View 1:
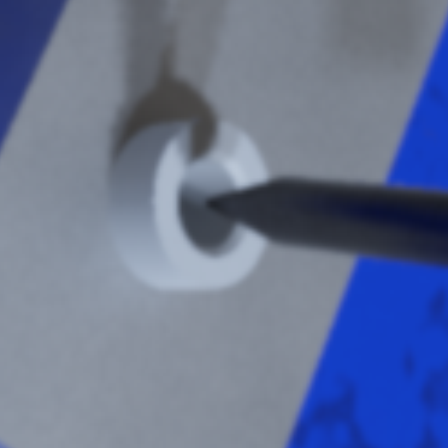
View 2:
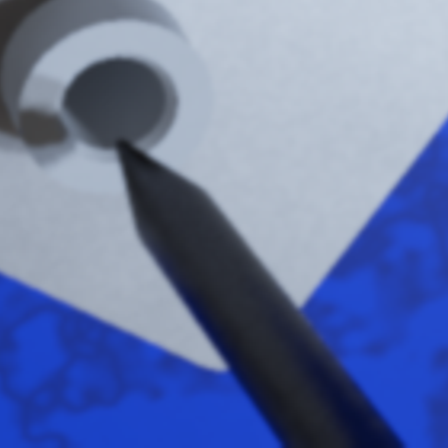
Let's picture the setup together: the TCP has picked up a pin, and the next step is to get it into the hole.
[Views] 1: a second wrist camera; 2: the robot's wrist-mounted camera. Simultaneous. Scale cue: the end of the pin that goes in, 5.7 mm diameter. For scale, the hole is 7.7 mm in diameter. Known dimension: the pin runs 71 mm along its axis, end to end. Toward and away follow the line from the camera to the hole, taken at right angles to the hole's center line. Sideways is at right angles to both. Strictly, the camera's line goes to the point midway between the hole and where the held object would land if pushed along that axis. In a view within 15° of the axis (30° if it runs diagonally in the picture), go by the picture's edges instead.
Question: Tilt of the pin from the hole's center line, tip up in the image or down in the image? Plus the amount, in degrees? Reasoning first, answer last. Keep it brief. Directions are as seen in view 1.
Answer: Tip at [209, 202]
20 mm back along its center line: [400, 223]
If it were straight, that would be at [410, 189]
The difference has a component of 33.2 px down in the image
At about 13.48 px/mm, that's 33.2 / 13.48 = 2.5 mm
Its tail end leans asin(2.5 / 20) = 7° that way, so its tip points up in the image
So: 7 deg up
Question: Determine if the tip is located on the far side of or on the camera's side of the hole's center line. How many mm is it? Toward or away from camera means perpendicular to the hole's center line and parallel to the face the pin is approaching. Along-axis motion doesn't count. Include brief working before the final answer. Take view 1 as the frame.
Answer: View 1: tip at [209, 202], hole at [214, 203]
View 2: tip at [120, 143], hole at [116, 108]
Let g be the gap along the axis, d the offset away from view 1's camera, and s the offset downward in view 1
s ≈ -0.2 mm
In view 1 it looks -0.4 mm out along the axis: 0.74 g + 0.68 d = -0.4
In view 2 it looks 2.2 mm out along the axis: 0.58 g - 0.74 d + 0.34 s = 2.2
Solving: g = 1.3 mm, d = -2.0 mm
So: 2.0 mm to the camera's side
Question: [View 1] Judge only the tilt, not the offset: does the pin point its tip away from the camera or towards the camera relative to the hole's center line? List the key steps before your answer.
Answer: If it were straight, the pin would be seen about 47° from end-on
It's seen about 44° from end-on
Its tail end leans 47 - 44 = 3° towards the camera, so its tip points away from the camera
So: Away
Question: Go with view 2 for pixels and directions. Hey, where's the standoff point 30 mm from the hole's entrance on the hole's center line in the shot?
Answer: [283, 398]
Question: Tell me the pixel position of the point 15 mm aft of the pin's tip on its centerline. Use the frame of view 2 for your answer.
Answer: [221, 281]
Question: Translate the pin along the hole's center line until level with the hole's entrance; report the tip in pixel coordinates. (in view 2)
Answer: [114, 133]
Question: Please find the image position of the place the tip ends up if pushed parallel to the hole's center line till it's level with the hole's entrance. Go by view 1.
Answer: [197, 202]
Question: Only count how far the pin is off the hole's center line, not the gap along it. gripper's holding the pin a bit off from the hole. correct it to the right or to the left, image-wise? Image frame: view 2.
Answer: to the right
